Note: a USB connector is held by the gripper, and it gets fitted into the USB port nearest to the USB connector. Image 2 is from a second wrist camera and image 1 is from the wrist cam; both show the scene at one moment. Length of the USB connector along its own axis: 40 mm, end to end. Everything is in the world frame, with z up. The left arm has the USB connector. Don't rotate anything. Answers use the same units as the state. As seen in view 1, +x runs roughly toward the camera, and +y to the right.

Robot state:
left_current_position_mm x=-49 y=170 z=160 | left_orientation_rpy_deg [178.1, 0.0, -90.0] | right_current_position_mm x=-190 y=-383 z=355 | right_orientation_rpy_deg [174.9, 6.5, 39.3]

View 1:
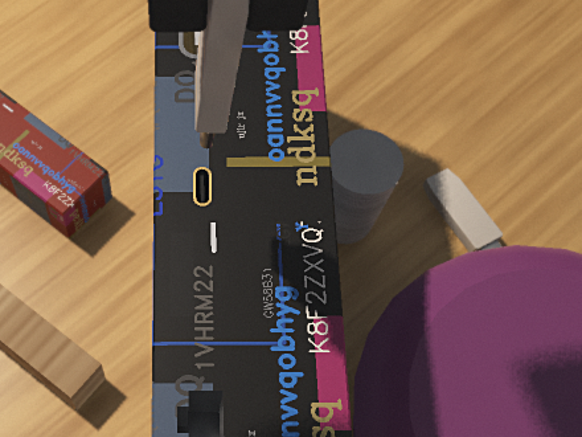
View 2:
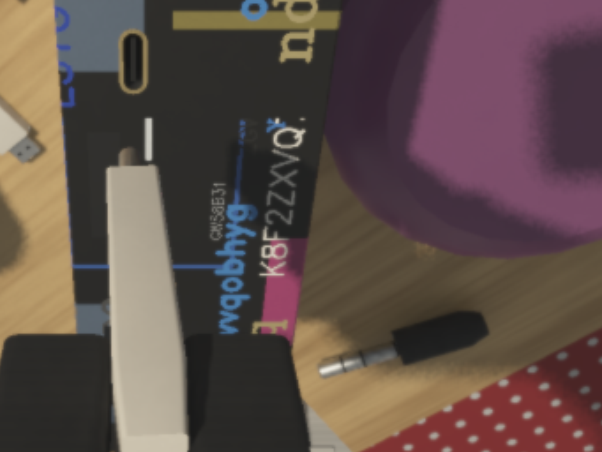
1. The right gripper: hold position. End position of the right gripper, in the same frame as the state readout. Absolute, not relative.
x=-190 y=-383 z=355
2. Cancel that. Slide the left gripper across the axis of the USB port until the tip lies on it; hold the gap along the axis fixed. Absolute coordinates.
x=-53 y=170 z=160
